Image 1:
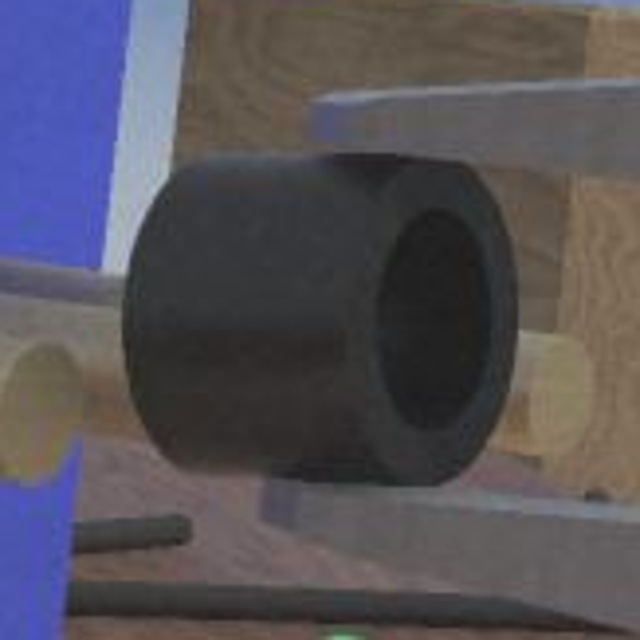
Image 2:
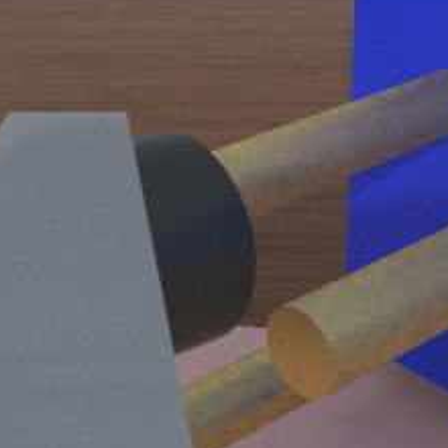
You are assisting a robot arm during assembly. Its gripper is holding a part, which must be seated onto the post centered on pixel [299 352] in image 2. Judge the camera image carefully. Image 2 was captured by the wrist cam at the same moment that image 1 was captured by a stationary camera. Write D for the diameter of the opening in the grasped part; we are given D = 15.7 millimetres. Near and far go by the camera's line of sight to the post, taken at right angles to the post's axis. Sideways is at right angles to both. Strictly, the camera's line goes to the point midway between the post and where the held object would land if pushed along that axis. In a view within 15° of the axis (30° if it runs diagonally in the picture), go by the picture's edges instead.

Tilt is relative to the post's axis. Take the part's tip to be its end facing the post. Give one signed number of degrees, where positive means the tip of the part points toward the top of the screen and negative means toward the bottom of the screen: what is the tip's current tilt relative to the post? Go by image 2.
-3
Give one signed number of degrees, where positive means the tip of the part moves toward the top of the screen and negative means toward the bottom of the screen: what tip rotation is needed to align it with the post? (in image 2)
3
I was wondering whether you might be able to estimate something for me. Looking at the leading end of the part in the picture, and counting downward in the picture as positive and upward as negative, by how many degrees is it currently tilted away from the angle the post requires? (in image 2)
+3°
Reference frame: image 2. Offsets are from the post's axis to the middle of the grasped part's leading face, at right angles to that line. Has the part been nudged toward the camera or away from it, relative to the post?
Away from it
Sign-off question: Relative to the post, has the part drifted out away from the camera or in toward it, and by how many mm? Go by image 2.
Out away from the camera, 9.0 mm
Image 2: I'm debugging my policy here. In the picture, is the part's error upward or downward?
Upward
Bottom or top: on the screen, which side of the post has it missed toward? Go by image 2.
top
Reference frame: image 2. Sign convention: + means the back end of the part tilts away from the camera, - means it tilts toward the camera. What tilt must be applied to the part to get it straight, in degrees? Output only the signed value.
+5
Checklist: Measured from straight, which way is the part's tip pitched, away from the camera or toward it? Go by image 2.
The tip is pitched 5° away from the camera.
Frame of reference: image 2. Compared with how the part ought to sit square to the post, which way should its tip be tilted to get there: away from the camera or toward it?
Toward it
